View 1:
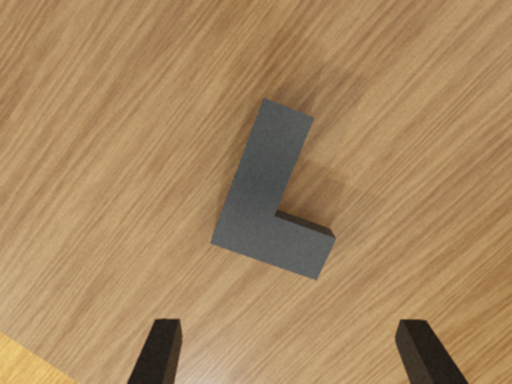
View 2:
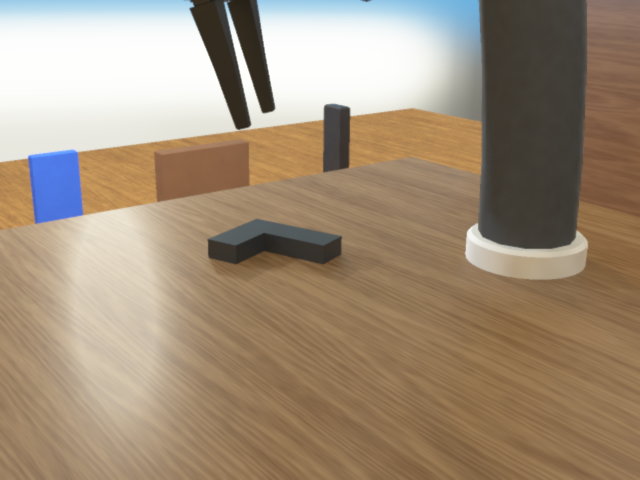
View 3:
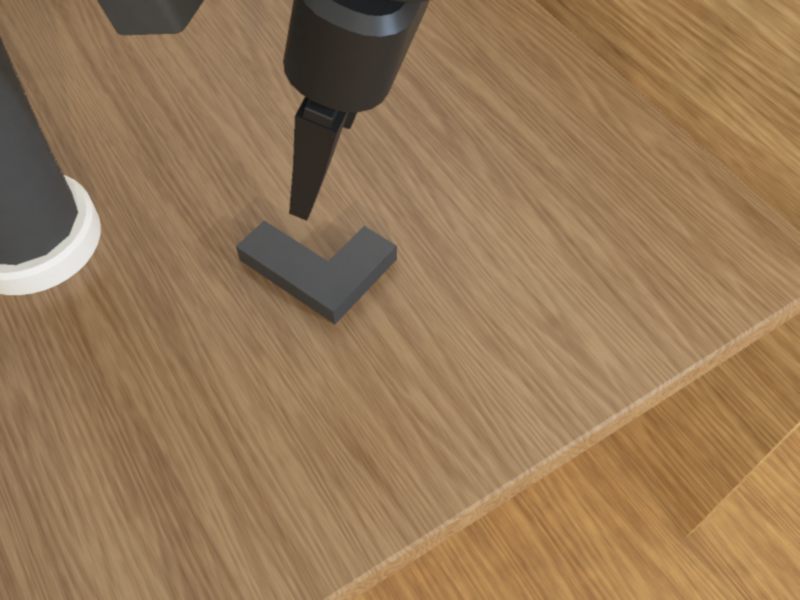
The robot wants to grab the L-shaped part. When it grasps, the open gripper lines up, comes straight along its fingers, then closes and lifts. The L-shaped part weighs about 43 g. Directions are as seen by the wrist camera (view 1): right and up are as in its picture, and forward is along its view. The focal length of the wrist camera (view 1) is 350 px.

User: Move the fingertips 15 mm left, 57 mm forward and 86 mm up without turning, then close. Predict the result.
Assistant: The fingers miss it, and close on air.
